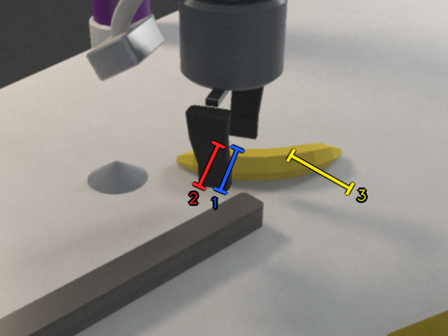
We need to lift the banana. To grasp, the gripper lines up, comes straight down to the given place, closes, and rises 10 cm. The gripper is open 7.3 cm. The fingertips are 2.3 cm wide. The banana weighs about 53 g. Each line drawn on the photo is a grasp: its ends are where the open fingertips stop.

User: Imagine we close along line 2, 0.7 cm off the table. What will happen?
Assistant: It's held firmly, and lifts cleanly.
